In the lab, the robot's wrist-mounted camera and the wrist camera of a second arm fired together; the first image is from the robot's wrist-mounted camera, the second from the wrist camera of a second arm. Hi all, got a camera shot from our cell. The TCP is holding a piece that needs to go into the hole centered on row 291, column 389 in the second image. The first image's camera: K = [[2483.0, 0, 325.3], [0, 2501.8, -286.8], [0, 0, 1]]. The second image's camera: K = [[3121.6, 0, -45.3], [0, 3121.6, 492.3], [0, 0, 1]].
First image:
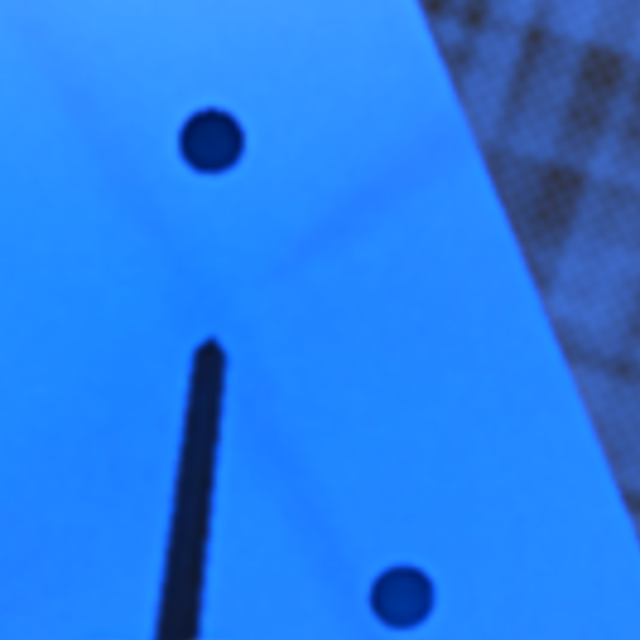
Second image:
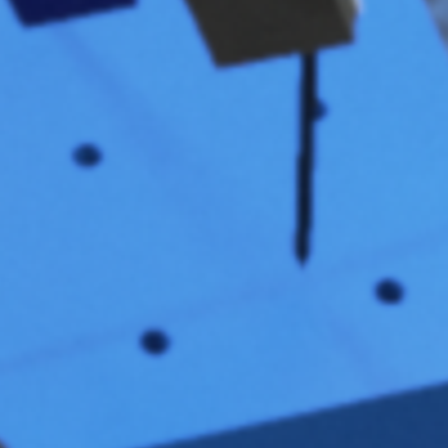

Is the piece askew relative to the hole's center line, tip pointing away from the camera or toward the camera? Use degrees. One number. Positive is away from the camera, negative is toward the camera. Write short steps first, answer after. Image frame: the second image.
If it were straight, the piece would be seen about 38° from end-on
It's seen about 41° from end-on
Its rear end leans 41 - 38 = 3° away from the camera, so its tip points toward the camera
Final answer: -3
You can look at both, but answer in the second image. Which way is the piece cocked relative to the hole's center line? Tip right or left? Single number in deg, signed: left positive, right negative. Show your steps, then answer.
Tip at x=302, y=269
30 mm back along its center line: x=308, y=70
If it were straight, that would be at x=330, y=85
The difference has a component of 23.8 px left
At about 10.12 px/mm, that's 23.8 / 10.12 = 2.4 mm
Its rear end leans asin(2.4 / 30) = 5° that way, so its tip points right
Final answer: -5
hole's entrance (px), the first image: x=211, y=141
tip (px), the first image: x=212, y=338
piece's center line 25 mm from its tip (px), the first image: x=184, y=568
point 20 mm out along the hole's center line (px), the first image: x=217, y=245
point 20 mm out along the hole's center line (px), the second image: x=412, y=174
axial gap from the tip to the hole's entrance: 2.3 mm
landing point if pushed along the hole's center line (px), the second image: x=300, y=281
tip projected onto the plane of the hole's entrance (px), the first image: x=211, y=324
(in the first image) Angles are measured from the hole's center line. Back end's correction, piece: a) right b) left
a
